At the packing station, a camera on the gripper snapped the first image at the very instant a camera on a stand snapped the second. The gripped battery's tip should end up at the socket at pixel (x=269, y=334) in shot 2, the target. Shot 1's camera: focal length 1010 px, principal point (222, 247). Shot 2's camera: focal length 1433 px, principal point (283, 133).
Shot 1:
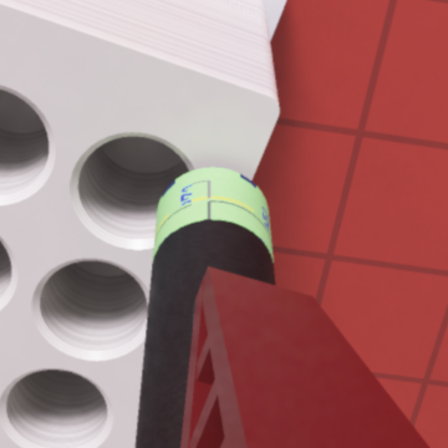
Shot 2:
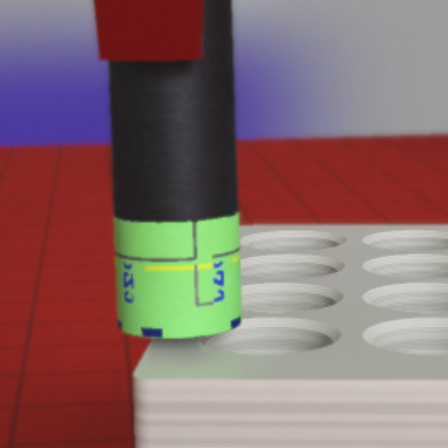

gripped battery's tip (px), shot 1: (212, 216)
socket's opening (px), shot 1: (135, 192)
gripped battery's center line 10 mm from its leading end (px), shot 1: (212, 248)
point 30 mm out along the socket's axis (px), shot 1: (119, 290)
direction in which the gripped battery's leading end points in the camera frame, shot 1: [-0.01, -0.52, 0.85]
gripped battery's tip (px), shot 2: (180, 325)
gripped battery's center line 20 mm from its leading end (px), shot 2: (175, 191)
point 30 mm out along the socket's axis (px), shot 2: (266, 133)
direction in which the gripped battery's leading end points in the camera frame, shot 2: [0.03, 1.00, 0.09]
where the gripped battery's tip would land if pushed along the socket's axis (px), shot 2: (180, 336)
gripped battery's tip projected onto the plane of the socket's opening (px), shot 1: (212, 211)
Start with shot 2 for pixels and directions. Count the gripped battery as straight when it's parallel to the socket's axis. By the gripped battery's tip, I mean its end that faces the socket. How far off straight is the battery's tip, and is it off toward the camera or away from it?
1.6°, toward the camera
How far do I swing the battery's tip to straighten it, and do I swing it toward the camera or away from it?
1.6°, away from the camera
